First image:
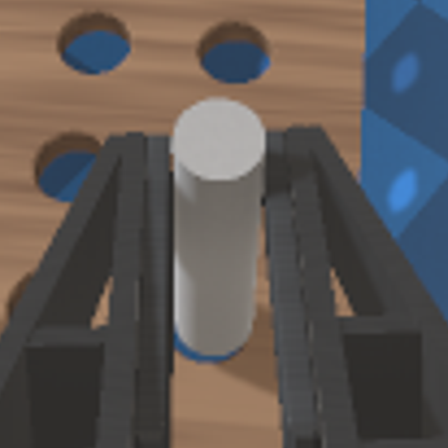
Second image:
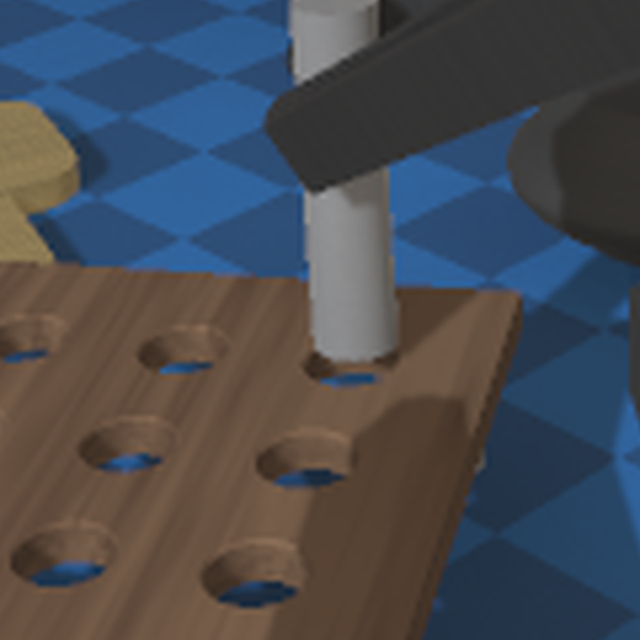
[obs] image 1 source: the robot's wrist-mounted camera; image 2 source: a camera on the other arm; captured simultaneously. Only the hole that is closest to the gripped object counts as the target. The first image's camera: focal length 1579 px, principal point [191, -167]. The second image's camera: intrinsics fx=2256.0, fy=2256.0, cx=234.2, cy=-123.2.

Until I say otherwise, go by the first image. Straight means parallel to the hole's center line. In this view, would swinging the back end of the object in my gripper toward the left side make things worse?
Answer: No
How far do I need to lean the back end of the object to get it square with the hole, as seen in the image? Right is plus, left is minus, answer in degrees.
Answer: -2°
